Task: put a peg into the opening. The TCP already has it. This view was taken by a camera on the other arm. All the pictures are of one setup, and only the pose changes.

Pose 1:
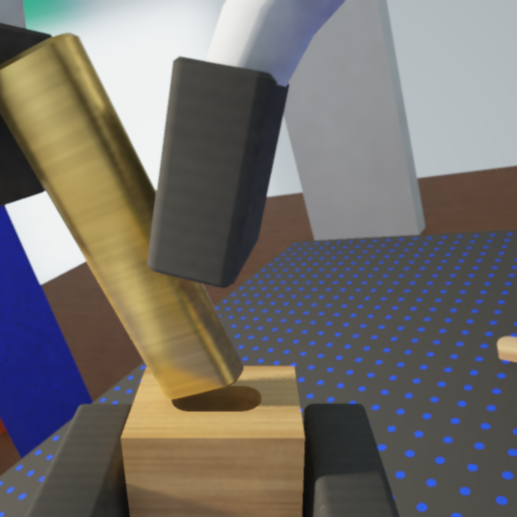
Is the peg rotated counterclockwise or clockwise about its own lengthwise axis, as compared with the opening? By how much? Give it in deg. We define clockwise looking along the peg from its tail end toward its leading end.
clockwise, 9.4°
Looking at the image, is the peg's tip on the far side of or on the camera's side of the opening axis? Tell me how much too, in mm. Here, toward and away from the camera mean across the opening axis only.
0 mm
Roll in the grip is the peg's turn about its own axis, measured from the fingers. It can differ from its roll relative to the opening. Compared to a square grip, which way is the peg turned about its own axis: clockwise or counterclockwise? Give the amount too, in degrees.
counterclockwise, 2.3°
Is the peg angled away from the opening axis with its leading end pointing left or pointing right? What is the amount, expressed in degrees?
right, 22.5°
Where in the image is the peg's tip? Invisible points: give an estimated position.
[205, 383]

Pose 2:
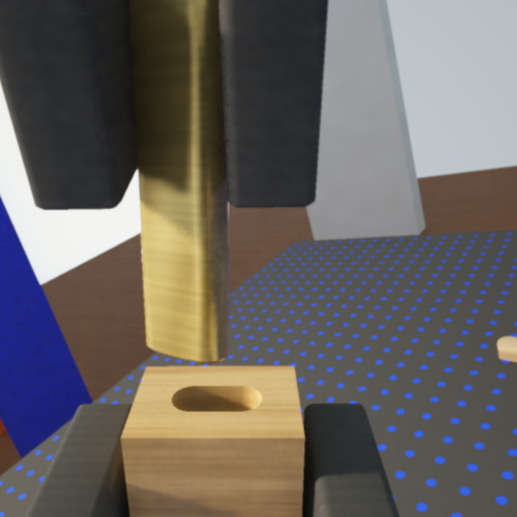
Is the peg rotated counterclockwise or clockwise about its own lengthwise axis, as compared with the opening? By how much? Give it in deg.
clockwise, 29.3°
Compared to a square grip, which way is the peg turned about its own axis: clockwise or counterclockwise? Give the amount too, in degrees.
clockwise, 29.2°
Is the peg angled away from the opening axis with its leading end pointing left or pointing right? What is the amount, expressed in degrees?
left, 1.2°
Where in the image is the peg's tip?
[187, 350]

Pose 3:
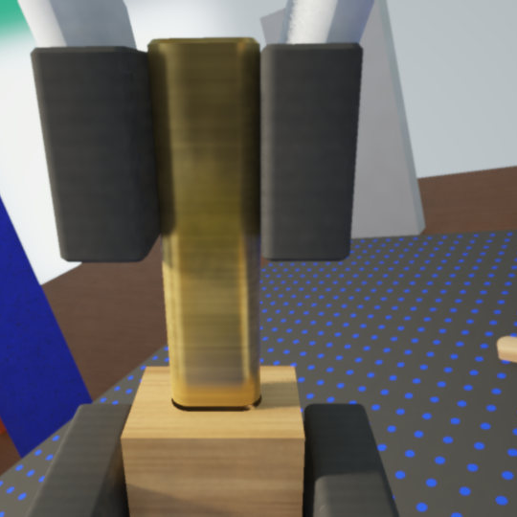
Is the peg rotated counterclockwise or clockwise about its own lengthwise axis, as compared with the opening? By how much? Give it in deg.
0.0°
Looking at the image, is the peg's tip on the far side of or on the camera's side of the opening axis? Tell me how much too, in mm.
0 mm
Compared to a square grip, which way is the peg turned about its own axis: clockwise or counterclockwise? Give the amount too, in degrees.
0.0°
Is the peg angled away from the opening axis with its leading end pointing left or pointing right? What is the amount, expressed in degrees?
0.0°
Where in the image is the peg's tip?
[216, 397]

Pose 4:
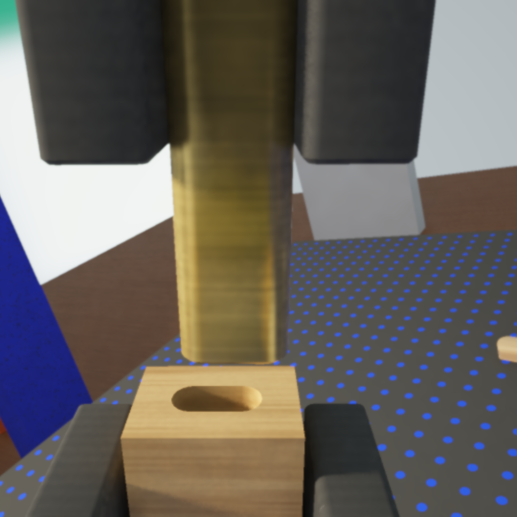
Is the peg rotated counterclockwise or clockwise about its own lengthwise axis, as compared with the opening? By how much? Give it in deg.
0.0°
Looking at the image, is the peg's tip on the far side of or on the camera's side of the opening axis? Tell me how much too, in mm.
camera's side, 8 mm
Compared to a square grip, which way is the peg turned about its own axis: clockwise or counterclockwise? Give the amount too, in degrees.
0.0°
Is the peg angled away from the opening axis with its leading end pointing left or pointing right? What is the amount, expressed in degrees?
left, 0.2°
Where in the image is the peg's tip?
[234, 353]

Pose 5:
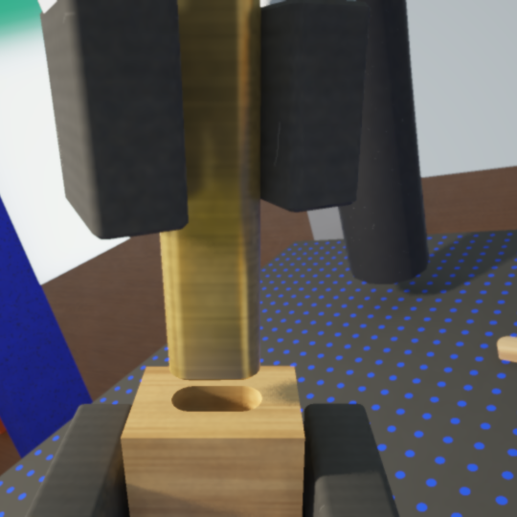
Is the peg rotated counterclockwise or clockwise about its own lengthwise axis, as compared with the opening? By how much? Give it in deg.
0.0°
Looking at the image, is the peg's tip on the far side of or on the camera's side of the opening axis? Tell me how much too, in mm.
0 mm
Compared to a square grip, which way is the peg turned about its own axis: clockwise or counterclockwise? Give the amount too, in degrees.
clockwise, 27.5°
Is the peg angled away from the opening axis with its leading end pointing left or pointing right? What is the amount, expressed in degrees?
left, 0.1°
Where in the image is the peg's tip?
[215, 370]

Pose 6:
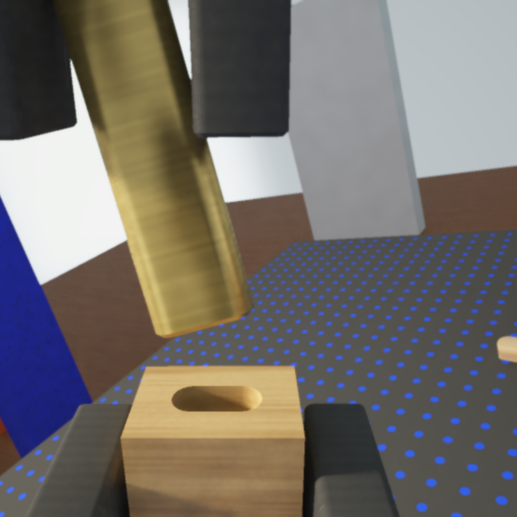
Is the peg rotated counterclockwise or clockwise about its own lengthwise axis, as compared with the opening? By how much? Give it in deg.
counterclockwise, 1.2°
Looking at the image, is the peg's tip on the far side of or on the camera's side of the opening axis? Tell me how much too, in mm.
camera's side, 5 mm
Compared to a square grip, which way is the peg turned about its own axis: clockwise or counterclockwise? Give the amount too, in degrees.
clockwise, 2.9°
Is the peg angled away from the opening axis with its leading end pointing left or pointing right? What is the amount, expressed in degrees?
right, 13.9°
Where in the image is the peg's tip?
[206, 323]

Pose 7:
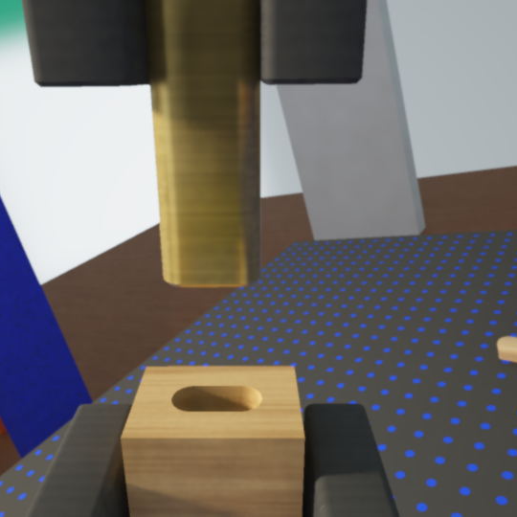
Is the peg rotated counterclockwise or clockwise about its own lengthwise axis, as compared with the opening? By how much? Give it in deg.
0.0°
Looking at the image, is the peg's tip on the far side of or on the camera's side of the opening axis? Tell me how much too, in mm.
0 mm
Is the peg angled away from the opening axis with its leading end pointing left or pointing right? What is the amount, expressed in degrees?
0.0°
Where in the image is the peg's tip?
[212, 280]

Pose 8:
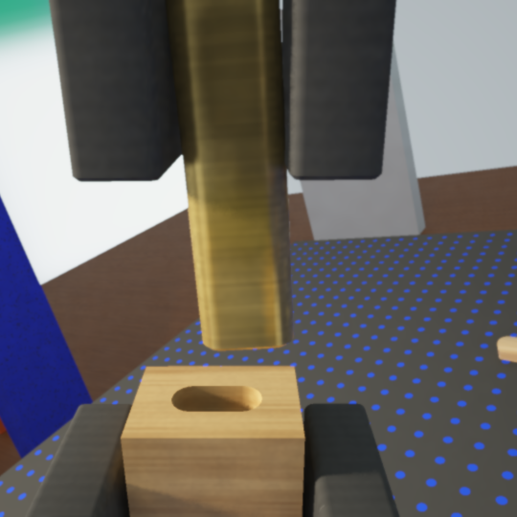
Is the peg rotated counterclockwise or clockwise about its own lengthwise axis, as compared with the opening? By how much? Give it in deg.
clockwise, 0.2°
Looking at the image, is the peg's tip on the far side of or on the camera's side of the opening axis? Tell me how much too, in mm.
0 mm
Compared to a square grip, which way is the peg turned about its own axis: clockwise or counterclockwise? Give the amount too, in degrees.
0.0°
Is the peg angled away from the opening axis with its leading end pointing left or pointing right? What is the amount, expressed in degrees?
right, 3.4°
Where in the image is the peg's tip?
[248, 341]
